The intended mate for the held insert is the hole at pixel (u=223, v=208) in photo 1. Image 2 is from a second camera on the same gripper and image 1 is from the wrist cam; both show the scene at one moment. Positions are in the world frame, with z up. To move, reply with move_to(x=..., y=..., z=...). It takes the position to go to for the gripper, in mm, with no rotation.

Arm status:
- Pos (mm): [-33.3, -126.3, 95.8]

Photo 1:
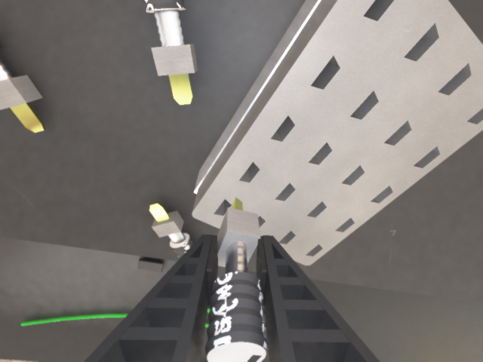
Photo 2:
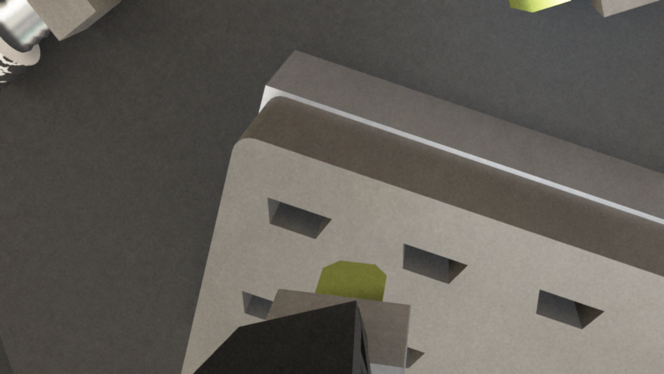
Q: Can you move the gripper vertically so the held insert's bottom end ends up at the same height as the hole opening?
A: move_to(x=-33.3, y=-126.3, z=86.5)
